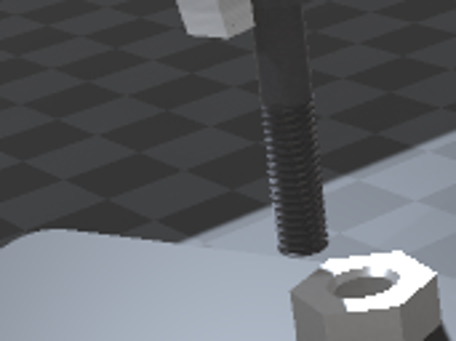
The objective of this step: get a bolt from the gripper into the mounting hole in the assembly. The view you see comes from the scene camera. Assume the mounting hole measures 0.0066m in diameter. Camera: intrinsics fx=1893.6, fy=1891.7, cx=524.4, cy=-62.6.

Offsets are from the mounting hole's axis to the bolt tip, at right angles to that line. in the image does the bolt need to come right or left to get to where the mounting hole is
right
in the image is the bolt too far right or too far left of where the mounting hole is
too far left
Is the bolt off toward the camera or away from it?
away
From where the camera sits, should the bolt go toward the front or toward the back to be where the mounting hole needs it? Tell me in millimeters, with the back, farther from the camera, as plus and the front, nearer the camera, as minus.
-6.2 mm
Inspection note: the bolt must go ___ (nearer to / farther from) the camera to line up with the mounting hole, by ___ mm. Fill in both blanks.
Nearer to, 6.2 mm
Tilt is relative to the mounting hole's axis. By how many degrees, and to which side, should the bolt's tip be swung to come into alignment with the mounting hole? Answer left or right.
2 degrees, right
